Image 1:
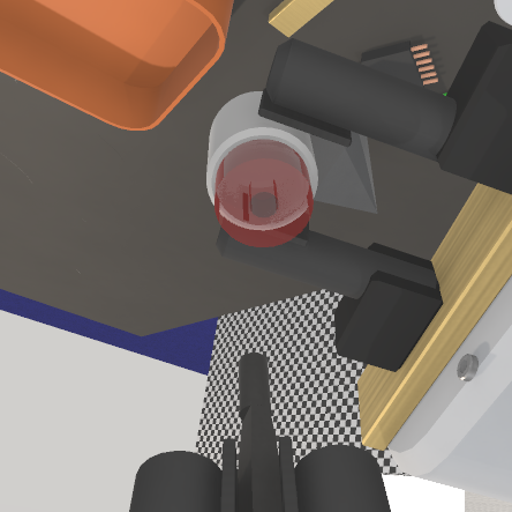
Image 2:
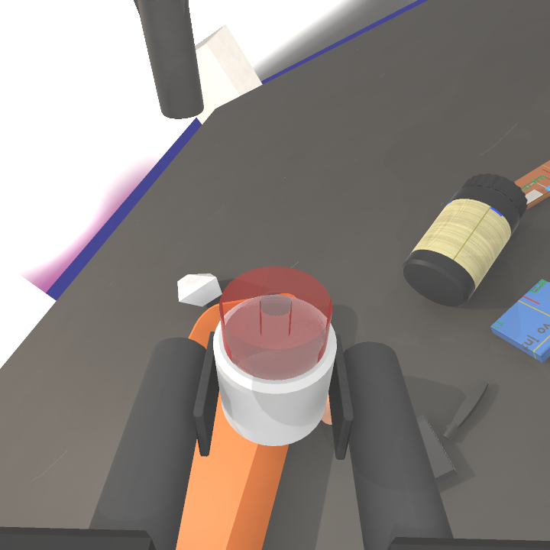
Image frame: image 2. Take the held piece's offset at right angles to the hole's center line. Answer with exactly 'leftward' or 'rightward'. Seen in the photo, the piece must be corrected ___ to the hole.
rightward

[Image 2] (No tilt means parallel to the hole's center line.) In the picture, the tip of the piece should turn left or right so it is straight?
left
